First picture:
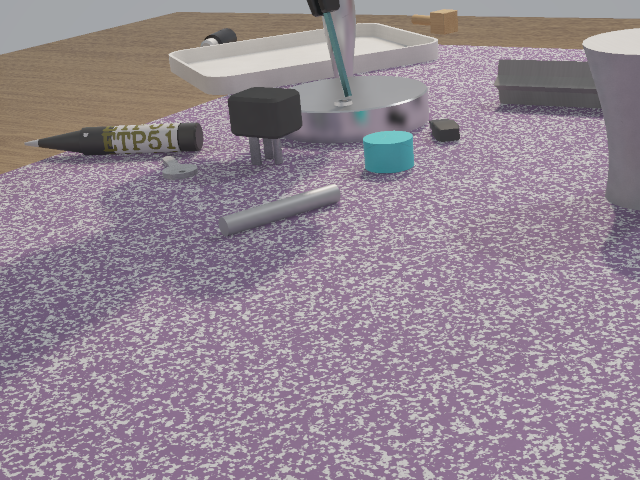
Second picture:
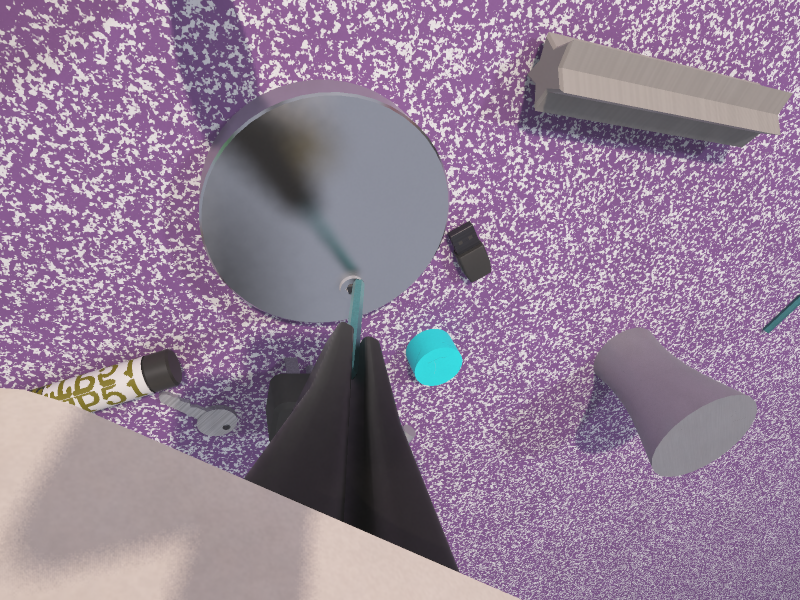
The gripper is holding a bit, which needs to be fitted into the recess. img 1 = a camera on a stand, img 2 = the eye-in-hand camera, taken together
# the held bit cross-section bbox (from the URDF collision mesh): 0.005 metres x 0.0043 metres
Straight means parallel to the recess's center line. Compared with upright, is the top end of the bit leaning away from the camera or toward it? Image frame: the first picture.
away
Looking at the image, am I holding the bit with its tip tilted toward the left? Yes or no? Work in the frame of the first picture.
No
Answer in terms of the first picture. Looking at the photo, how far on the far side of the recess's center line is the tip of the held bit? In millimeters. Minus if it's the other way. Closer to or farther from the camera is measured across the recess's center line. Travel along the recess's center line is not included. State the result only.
+2
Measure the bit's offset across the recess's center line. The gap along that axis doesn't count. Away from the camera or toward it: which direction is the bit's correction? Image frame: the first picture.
Toward the camera.
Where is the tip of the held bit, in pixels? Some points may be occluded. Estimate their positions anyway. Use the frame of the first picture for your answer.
[348, 96]
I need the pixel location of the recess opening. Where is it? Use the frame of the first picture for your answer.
[343, 100]
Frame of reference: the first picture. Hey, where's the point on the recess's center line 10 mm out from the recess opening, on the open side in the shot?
[341, 84]
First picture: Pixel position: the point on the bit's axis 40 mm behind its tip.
[331, 31]
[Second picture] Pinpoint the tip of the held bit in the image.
[358, 283]
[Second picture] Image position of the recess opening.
[352, 289]
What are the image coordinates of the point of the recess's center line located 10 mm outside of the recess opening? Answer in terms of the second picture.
[357, 302]
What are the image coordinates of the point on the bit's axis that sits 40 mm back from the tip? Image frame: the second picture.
[354, 327]
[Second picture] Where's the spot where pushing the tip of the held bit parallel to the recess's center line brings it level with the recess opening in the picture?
[357, 281]
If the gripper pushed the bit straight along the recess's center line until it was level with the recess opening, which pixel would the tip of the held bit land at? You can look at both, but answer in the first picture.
[348, 99]
